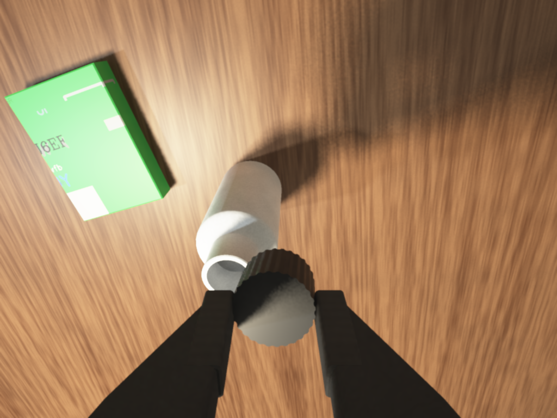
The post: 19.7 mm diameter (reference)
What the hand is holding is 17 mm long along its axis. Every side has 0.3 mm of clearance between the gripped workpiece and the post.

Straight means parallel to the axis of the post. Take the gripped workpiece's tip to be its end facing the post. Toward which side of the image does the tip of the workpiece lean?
Right

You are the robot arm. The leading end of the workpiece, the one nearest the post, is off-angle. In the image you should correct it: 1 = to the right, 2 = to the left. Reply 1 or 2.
2

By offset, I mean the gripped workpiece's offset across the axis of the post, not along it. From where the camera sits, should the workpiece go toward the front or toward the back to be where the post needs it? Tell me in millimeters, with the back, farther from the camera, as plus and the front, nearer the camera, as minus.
+8 mm

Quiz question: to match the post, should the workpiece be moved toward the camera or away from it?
Away from it

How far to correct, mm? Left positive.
17 mm

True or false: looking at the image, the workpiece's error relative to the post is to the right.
True

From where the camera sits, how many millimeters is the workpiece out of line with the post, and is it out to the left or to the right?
17 mm, to the right

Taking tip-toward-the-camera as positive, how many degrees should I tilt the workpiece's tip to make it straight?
12 degrees

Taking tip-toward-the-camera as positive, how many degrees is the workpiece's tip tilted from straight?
-12 degrees

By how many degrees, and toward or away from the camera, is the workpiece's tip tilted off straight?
12 degrees, away from the camera.
